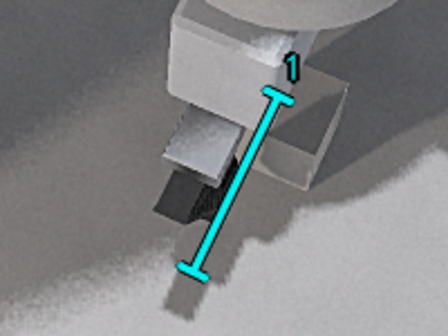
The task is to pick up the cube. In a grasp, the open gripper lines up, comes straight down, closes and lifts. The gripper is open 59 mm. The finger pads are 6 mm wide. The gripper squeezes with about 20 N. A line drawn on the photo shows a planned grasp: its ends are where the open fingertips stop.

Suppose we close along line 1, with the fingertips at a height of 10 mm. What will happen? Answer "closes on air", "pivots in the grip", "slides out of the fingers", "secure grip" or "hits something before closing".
hits something before closing
